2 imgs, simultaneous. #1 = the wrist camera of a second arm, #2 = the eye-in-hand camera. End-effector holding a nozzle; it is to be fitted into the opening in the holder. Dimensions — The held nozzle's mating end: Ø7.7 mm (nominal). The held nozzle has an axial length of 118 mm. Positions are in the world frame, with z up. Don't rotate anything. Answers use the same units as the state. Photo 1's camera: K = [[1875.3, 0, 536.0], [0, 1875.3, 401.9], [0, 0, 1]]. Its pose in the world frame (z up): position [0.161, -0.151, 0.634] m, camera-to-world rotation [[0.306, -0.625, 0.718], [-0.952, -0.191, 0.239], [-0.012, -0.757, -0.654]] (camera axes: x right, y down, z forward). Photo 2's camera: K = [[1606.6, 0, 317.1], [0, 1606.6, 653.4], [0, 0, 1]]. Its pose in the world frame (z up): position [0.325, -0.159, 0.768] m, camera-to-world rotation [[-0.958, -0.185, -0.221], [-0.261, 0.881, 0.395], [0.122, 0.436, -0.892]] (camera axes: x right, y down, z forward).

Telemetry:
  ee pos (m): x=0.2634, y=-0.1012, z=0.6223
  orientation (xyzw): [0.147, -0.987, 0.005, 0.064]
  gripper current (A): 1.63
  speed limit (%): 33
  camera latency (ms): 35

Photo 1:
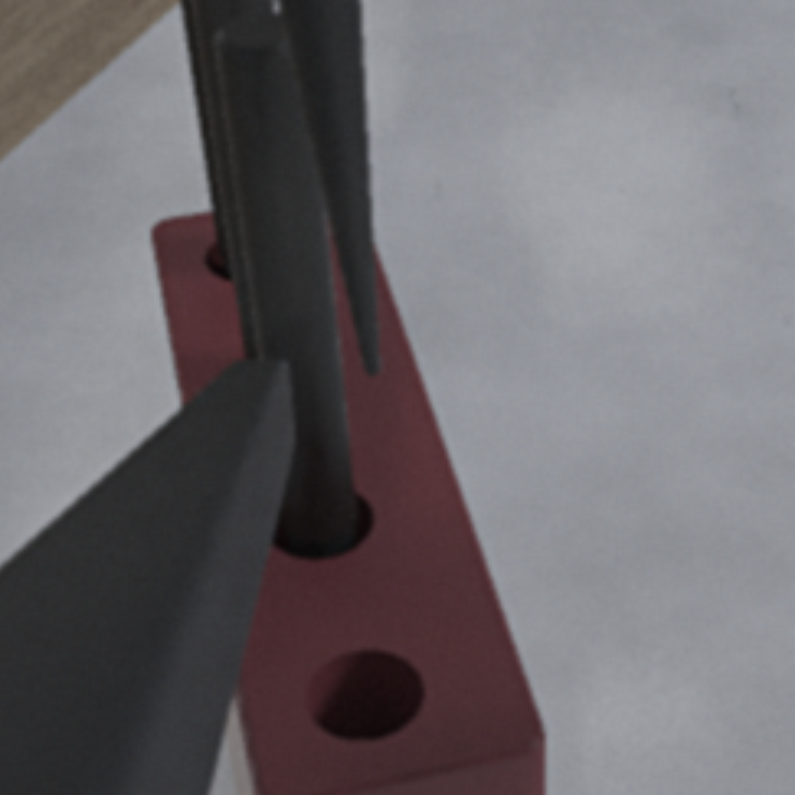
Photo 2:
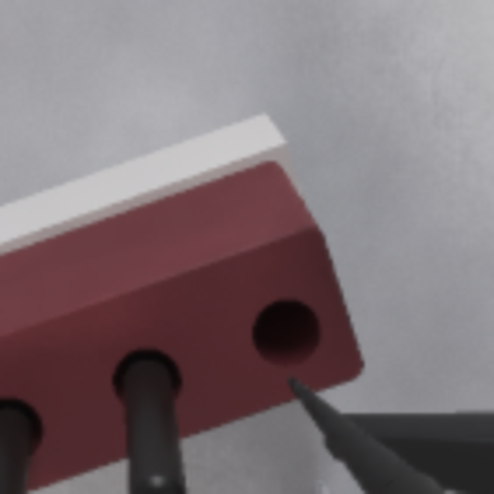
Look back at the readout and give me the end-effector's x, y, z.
x=0.2634, y=-0.1012, z=0.6223

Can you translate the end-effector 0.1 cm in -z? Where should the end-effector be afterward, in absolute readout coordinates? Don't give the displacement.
x=0.2634, y=-0.1012, z=0.6213

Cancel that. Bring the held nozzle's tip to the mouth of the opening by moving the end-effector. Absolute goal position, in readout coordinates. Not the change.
x=0.2591, y=-0.0990, z=0.5810
